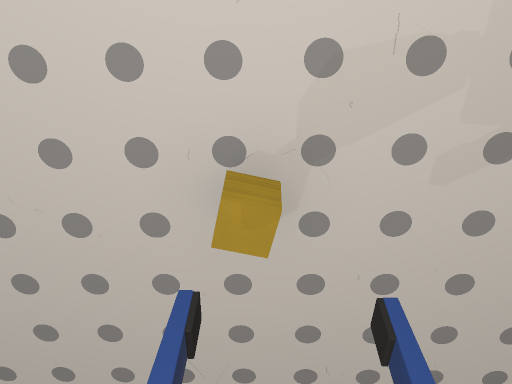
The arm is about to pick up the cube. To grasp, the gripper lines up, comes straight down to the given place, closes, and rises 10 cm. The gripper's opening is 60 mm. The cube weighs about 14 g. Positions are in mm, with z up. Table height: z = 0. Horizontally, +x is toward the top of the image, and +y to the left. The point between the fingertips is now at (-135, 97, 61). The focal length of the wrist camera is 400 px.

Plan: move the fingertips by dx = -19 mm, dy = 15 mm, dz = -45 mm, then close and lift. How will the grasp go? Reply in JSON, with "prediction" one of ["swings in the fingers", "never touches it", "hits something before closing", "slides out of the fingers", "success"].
{"prediction": "never touches it"}

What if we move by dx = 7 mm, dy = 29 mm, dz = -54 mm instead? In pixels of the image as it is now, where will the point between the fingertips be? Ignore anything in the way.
(220, 205)

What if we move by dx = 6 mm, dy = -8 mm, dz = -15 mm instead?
(306, 266)
